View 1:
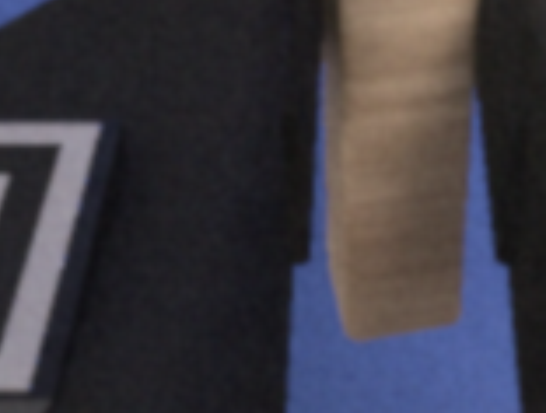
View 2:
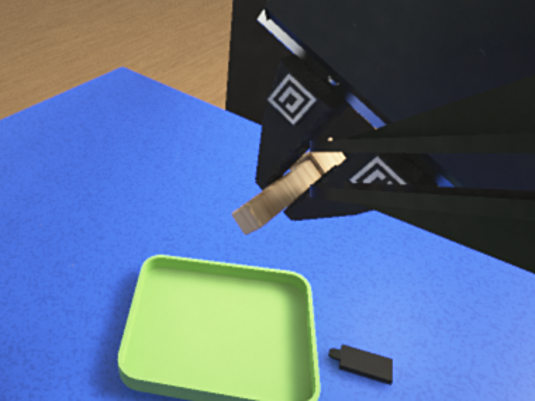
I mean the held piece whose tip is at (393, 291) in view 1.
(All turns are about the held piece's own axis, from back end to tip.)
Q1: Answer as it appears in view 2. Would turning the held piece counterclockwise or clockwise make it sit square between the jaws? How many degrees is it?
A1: 12° counterclockwise
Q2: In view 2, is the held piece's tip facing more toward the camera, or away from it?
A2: toward
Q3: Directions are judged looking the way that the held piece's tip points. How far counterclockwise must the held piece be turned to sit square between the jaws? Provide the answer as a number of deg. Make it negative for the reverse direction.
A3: -12
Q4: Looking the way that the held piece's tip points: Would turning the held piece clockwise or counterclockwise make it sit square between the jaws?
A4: clockwise
